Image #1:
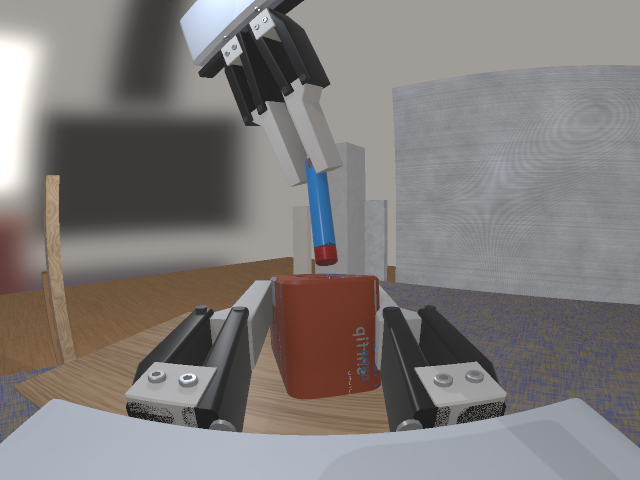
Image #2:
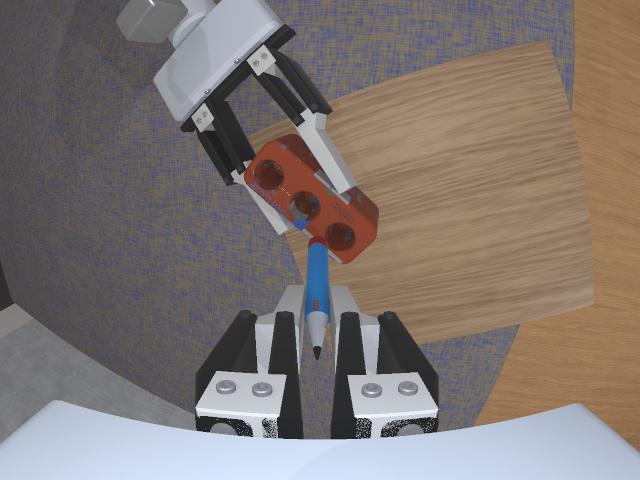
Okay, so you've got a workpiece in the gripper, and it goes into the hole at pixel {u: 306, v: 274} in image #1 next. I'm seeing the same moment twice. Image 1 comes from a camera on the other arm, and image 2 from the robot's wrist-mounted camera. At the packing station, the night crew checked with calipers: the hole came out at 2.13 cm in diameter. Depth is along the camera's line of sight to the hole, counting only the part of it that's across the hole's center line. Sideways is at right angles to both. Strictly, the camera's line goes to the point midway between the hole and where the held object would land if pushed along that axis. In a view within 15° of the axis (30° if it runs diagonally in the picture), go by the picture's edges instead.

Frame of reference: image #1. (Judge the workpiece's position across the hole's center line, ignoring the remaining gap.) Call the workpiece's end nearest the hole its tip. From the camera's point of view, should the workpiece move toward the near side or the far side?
Toward the far side.
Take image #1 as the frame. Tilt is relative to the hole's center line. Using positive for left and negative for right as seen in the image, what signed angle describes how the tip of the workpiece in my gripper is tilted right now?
-4°
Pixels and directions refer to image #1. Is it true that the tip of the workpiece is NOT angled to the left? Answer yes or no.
yes
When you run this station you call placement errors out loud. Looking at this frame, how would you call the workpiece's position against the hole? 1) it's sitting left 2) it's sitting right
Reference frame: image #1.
2
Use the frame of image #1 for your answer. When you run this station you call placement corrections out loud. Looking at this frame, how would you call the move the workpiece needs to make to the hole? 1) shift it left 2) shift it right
1
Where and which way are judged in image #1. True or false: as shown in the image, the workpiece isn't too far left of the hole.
True
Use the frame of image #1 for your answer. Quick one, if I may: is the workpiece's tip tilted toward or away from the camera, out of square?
Toward
